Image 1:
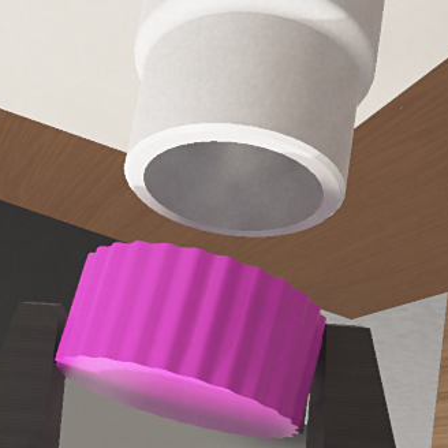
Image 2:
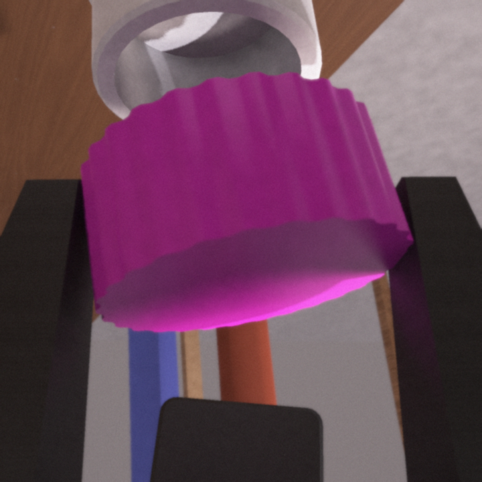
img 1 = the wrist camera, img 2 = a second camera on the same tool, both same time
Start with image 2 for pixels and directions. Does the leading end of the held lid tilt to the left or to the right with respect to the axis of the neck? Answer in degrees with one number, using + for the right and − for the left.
-6

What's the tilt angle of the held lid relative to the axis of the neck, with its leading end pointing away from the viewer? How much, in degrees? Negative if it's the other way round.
0

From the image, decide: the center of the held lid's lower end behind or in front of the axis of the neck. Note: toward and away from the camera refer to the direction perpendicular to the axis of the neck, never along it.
In front

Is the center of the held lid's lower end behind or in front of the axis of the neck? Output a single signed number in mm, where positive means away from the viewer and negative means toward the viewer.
-3.8
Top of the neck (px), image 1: (231, 191)
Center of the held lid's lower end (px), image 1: (203, 299)
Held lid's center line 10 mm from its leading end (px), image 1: (187, 354)
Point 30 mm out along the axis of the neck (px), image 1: (203, 361)
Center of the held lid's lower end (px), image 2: (229, 168)
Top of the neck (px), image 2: (209, 82)
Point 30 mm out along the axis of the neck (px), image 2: (224, 253)
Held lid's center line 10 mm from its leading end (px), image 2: (243, 230)
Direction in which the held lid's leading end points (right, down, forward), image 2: [-0.21, -0.91, 0.35]
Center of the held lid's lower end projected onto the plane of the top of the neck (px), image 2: (219, 66)
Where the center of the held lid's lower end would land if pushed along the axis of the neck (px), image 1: (219, 200)
